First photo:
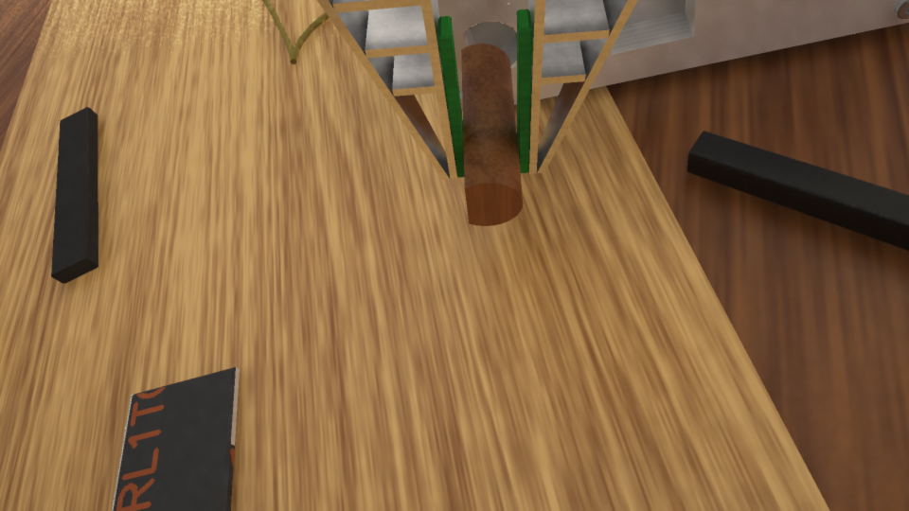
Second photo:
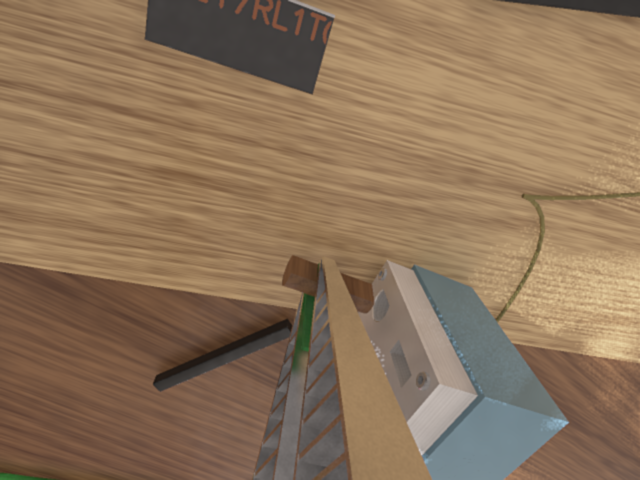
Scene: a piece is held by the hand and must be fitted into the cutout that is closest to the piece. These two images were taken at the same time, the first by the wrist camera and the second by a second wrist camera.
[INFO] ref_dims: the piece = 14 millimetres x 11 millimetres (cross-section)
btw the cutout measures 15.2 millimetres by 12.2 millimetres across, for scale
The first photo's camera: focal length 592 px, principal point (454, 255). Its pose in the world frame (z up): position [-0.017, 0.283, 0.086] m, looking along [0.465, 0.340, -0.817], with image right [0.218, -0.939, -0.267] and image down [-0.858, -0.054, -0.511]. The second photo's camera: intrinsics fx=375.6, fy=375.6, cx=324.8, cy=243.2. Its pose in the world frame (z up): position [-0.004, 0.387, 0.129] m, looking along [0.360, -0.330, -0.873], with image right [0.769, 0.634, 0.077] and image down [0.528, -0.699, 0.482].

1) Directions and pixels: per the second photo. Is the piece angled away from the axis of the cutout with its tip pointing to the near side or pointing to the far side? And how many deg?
0°
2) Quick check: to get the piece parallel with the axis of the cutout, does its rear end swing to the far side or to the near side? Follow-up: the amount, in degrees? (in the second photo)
0°
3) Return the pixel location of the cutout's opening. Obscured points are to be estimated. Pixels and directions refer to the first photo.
(489, 50)
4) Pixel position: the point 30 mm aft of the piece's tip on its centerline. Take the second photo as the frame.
(308, 277)
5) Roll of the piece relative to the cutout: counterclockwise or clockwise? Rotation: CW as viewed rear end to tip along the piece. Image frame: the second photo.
clockwise
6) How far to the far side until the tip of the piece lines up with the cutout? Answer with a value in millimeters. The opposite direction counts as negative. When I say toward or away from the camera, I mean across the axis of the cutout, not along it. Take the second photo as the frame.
+2.7
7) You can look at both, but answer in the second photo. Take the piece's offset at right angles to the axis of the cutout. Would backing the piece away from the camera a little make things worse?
No
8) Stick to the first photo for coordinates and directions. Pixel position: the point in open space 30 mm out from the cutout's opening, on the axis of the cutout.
(495, 143)
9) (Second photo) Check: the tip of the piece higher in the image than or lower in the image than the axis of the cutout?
higher
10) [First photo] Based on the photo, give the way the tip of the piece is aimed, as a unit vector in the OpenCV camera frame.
[-0.01, -0.85, 0.53]
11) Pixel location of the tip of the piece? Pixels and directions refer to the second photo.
(368, 298)
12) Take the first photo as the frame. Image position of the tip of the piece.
(480, 68)
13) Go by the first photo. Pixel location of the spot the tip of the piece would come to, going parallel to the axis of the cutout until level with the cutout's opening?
(479, 45)
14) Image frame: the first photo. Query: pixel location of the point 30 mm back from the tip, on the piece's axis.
(485, 168)
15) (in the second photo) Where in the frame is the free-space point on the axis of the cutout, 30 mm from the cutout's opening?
(322, 284)
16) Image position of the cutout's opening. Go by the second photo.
(380, 305)
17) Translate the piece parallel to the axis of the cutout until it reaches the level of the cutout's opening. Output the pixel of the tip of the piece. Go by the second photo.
(384, 304)
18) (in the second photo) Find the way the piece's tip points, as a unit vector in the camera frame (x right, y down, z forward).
[0.90, 0.35, 0.27]
